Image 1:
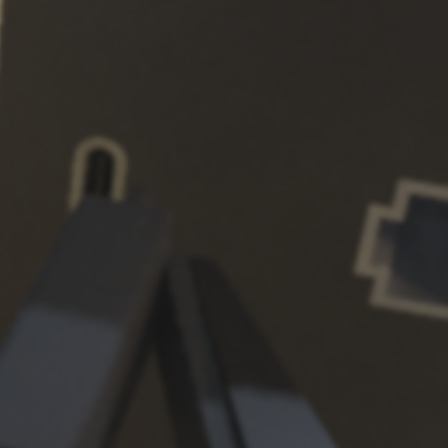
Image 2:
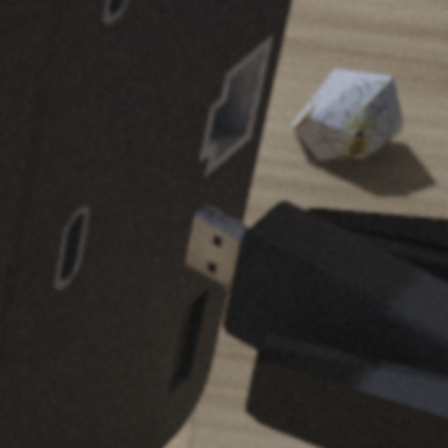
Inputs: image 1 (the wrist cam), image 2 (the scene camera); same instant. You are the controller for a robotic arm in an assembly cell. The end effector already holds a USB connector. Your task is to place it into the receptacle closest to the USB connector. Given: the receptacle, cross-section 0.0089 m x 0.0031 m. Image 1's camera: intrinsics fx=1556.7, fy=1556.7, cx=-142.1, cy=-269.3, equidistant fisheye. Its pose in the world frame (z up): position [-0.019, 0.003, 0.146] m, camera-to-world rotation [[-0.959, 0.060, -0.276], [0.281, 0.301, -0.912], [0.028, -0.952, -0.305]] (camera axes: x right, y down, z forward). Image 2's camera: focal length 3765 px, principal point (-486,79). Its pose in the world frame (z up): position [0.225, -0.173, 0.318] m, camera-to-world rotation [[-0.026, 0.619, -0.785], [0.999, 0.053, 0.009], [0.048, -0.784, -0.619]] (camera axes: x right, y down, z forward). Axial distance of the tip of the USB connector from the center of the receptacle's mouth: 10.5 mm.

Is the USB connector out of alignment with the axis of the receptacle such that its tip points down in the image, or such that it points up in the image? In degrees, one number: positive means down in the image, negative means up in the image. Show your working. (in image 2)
Tip at (194,234)
20 mm back along its center line: (359,322)
If it were straight, that would be at (359,322)
The difference has a component of 0.0 px up in the image
At about 9.79 px/mm, that's 0.0 / 9.79 = 0.0 mm
Its back end leans asin(0.0 / 20) = 0° that way
Answer: 0
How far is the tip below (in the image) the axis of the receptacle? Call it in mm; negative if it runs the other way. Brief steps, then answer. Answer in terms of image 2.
Tip at (194,234), receptacle at (71,247)
Gap along the axis ≈ 10.5 mm
Pushed straight in, it lands at (110,189)
Its miss has a component of 69.7 px up in the image
Scale that way ≈ 9.43 px/mm
Offset = 69.7 / 9.43 = 7.4 mm
Answer: -7.4
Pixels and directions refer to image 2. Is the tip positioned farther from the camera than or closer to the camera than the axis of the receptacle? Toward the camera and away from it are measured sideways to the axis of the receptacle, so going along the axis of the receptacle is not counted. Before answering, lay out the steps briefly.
Image 2: tip at (194,234), receptacle at (71,247)
Image 1: tip at (139,221), receptacle at (97,185)
Let g be the gap along the axis, d the offset away from image 2's camera, and s the offset downward in image 2
s ≈ -7.4 mm
In image 2 it looks 10.4 mm out along the axis: 0.94 g + 0.35 d = 10.4
In image 1 it looks 4.9 mm across the axis (right is positive): 0.9 d - 0.45 s = 4.9
Solving: g = 10.4 mm, d = 1.7 mm
Answer: Farther
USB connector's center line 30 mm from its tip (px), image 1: (41,435)
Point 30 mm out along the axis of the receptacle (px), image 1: (1,372)
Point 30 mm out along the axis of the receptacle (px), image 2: (316,381)
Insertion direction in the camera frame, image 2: [-0.76, -0.43, 0.49]
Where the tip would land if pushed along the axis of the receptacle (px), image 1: (165,162)
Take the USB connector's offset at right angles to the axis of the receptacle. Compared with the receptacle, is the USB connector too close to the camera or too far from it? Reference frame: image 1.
Too close
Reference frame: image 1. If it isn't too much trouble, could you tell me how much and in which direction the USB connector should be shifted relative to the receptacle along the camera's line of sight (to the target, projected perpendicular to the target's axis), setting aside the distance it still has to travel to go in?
5.7 mm away from the camera
